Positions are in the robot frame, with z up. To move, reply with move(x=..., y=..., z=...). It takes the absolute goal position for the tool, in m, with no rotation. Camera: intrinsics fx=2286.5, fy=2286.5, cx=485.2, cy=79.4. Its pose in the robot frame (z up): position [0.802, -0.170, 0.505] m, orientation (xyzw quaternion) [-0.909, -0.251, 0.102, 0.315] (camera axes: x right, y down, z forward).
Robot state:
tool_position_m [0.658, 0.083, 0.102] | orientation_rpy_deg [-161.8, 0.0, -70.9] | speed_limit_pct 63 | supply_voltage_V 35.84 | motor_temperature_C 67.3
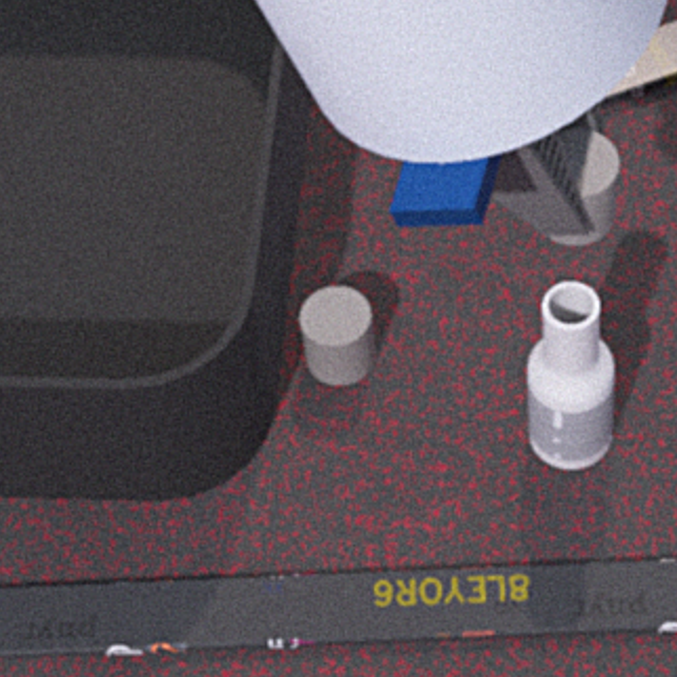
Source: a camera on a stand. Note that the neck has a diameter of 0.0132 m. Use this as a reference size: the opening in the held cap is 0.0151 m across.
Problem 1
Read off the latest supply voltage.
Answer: 35.84 V

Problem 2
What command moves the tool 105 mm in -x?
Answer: move(x=0.553, y=0.083, z=0.102)
